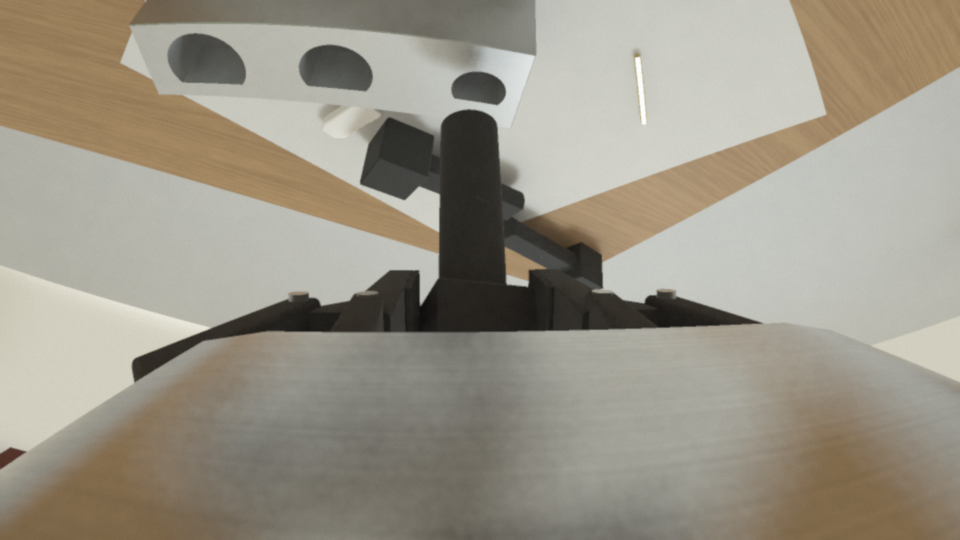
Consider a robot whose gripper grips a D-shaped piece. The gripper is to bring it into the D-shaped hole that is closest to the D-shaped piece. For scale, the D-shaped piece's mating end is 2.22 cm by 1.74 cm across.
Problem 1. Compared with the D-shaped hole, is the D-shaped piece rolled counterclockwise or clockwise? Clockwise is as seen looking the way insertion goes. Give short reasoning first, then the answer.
Across its tip, its midline runs from [443, 122] to [493, 131]
Matched to the D-shaped hole, that would run from [443, 124] to [494, 128]
So it's rolled about 9° clockwise
So: clockwise
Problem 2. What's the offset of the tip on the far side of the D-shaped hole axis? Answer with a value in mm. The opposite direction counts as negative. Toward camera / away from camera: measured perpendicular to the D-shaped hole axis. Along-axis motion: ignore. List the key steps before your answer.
Tip at [469, 126], D-shaped hole at [478, 91]
Gap along the axis ≈ 20.4 mm
Pushed straight in, it lands at [472, 90]
Its miss has a component of 0.5 px to the near side
Scale that way ≈ 1.68 px/mm
Offset = 0.5 / 1.68 = 0.3 mm
So: -0.3
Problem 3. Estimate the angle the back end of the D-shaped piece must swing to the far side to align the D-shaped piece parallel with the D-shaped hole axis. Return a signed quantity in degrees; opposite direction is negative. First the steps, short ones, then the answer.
Tip at [469, 126]
50 mm back along its center line: [471, 240]
If it were straight, that would be at [458, 238]
The difference has a component of 0.6 px to the far side
At about 1.4 px/mm, that's 0.6 / 1.4 = 0.4 mm
Its back end leans asin(0.4 / 50) = 0° that way
So: 0
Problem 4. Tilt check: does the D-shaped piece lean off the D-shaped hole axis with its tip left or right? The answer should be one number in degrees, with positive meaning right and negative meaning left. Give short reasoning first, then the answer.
Tip at [469, 126]
50 mm back along its center line: [471, 240]
If it were straight, that would be at [458, 238]
The difference has a component of 13.7 px right
At about 2.96 px/mm, that's 13.7 / 2.96 = 4.6 mm
Its back end leans asin(4.6 / 50) = 5° that way, so its tip points left
So: -5
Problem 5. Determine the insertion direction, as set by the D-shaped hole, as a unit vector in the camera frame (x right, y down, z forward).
[0.07, -0.91, 0.40]
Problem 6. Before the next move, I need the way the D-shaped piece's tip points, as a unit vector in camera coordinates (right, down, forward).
[-0.02, -0.92, 0.39]
